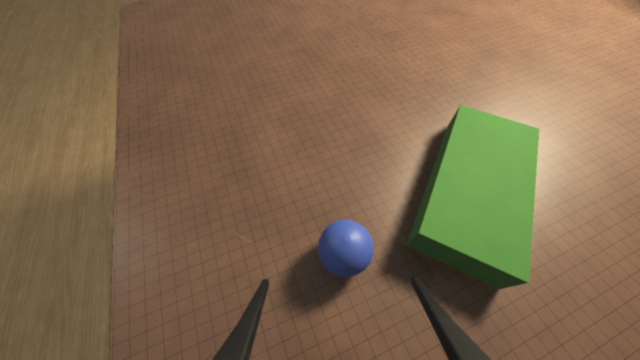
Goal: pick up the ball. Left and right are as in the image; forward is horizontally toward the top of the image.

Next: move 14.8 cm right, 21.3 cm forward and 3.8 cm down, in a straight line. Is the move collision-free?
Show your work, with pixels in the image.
Path of the gripper's tip: (340, 281) to (458, 89)
Height above the table: 7.2 cm to 3.4 cm
Nothing is in the way.
Answer: Yes

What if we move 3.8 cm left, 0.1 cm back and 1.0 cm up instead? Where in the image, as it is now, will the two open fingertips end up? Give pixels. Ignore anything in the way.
(192, 281) and (345, 279)

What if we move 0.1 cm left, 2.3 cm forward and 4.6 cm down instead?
(281, 259) and (385, 258)
